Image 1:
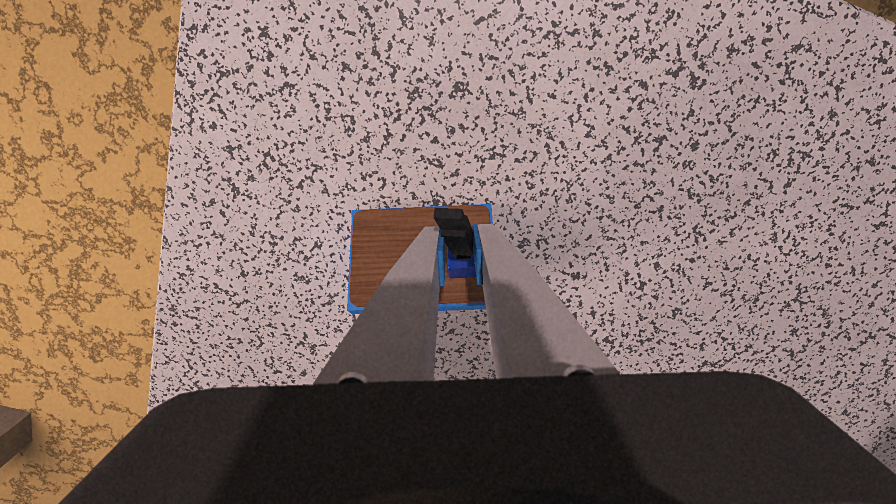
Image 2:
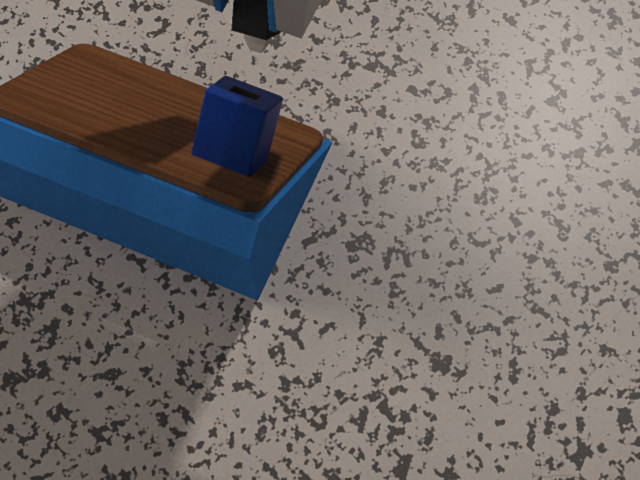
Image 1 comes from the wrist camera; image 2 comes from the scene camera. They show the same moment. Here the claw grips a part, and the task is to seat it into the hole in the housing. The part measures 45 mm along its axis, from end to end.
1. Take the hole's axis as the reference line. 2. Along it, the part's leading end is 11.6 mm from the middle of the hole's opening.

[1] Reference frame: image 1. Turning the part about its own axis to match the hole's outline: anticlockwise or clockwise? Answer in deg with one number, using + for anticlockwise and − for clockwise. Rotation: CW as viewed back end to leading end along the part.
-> 9

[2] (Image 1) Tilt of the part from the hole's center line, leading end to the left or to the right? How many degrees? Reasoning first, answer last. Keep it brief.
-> Leading end at [465, 249]
30 mm back along its center line: [454, 227]
If it were straight, that would be at [465, 223]
The difference has a component of 10.7 px to the left
At about 2.56 px/mm, that's 10.7 / 2.56 = 4.2 mm
Its back end leans asin(4.2 / 30) = 8° that way, so its leading end points to the right
So: 8° right

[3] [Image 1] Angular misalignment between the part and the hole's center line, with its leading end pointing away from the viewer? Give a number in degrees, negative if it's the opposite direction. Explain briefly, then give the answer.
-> Leading end at [465, 249]
30 mm back along its center line: [454, 227]
If it were straight, that would be at [465, 223]
The difference has a component of 3.7 px toward the viewer
At about 2.36 px/mm, that's 3.7 / 2.36 = 1.6 mm
Its back end leans asin(1.6 / 30) = 3° that way, so its leading end points away from the viewer
So: 3

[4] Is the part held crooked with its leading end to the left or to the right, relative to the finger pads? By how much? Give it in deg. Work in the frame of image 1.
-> 8° right
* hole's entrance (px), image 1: [464, 255]
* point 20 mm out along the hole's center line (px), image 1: [464, 240]
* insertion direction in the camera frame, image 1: [0.04, 0.33, 0.94]
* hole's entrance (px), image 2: [245, 92]
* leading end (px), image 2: [256, 51]
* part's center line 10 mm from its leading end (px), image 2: [259, 10]
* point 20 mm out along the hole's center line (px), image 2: [263, 16]
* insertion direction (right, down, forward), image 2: [-0.25, 0.84, 0.48]
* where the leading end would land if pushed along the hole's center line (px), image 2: [245, 95]
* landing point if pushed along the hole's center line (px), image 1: [465, 257]
